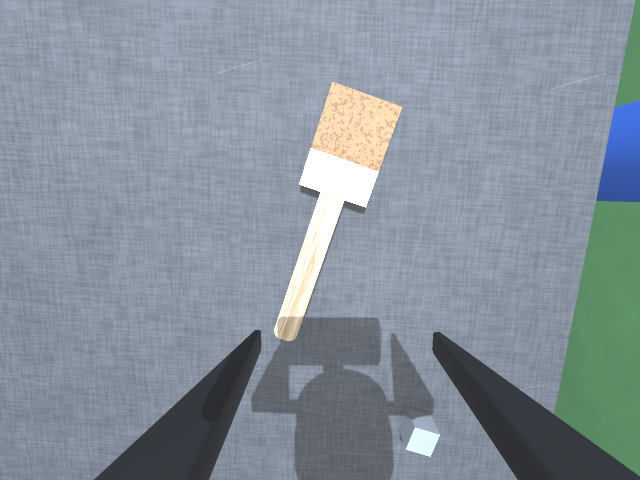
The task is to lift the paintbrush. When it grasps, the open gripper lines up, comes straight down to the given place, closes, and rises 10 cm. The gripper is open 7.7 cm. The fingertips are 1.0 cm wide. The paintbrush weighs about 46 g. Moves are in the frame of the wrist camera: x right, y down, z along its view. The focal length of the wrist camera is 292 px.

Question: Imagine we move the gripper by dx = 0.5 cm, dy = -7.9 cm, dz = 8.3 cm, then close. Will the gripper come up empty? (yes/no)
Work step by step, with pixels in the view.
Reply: Open fingertips: (290, 193) and (395, 193)
Their height above the table: 0.3 cm
Way in: clear.
The fingers overlap it by 1.0 cm from their tips.
Width at the pads: 4.3 cm
Once gripped, the pads press on it about 20° from head-on.
Weight: about 46 g
Center of mass: (331, 197), 0.5 cm horizontally from the middle of where it's gripped
The pads can hold that.
Answer: no

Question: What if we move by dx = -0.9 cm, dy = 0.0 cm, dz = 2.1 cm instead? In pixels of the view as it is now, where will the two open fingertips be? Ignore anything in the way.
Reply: (252, 325) and (400, 327)

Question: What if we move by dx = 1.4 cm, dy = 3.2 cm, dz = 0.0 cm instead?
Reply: (292, 410) and (464, 412)

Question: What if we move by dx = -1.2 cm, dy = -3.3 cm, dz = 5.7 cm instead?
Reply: (261, 258) and (380, 259)

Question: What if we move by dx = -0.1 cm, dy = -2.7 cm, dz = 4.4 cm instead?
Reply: (274, 269) and (402, 270)

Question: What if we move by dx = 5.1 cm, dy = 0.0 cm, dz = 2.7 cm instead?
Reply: (364, 322) and (508, 324)

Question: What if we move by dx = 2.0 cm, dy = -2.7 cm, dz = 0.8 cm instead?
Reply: (307, 276) and (469, 277)

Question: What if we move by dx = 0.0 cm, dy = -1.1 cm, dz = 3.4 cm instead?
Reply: (273, 299) and (409, 301)
